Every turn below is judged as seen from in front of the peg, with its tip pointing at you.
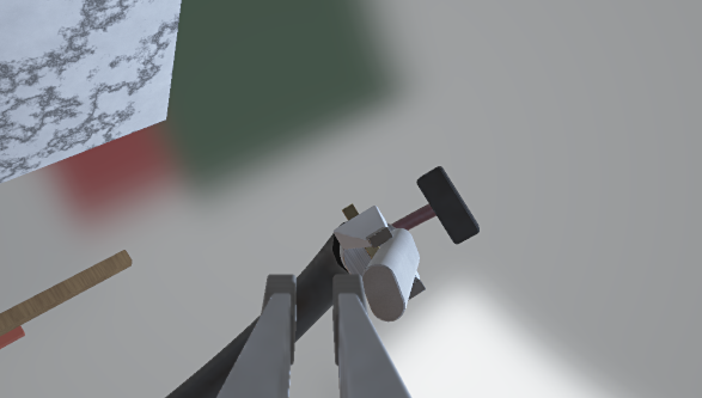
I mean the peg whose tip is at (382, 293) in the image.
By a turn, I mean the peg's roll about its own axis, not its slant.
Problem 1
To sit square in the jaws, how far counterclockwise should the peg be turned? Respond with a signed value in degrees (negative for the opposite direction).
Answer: +11
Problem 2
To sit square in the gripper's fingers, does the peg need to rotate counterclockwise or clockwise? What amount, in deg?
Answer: 11° counterclockwise
